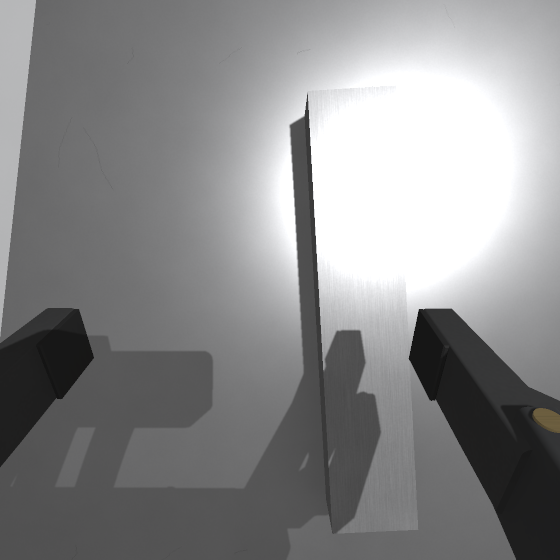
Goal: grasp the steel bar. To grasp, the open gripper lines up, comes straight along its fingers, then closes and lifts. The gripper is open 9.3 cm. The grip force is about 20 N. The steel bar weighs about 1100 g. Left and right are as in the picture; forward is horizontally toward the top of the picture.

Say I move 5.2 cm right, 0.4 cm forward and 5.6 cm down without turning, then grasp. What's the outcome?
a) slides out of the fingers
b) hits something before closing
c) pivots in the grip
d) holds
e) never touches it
d
